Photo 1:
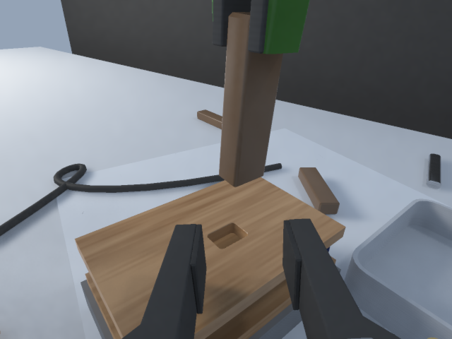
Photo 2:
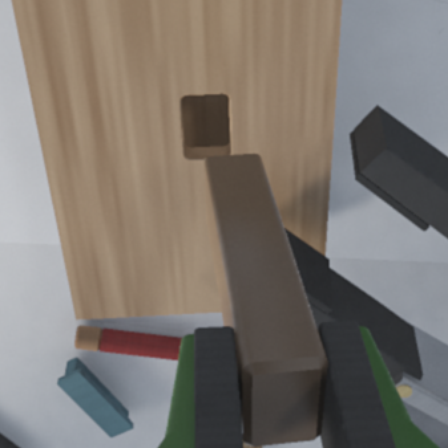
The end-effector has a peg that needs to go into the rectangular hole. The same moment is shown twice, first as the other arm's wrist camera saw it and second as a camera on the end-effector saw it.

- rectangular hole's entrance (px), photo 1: (227, 234)
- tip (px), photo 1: (241, 176)
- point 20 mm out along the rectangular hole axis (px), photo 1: (228, 201)
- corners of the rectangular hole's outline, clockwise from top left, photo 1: (206, 235), (233, 221), (248, 234), (221, 249)
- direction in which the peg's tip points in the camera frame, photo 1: [-0.07, 0.84, 0.53]
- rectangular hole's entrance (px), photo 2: (206, 127)
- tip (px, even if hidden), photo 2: (232, 188)
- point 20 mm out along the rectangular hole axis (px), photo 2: (208, 165)
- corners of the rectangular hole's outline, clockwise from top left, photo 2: (179, 95), (229, 93), (231, 157), (184, 160)
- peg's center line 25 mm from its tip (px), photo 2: (249, 257)
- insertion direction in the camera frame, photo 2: [-0.05, -0.59, 0.80]
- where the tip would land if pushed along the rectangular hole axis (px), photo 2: (225, 118)
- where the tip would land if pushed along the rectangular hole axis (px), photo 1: (237, 238)
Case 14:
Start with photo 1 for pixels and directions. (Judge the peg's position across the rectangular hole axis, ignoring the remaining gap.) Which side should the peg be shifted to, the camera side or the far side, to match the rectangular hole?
The far side, 2.2 mm.
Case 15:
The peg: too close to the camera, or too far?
Too close
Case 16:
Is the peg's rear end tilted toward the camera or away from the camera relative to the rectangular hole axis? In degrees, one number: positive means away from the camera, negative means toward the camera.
-3
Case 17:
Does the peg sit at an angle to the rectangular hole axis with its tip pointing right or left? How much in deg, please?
2° left
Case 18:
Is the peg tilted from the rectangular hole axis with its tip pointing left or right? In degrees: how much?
2° left
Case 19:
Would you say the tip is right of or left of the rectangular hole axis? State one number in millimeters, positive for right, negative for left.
4.9
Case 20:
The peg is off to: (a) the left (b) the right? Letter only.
b
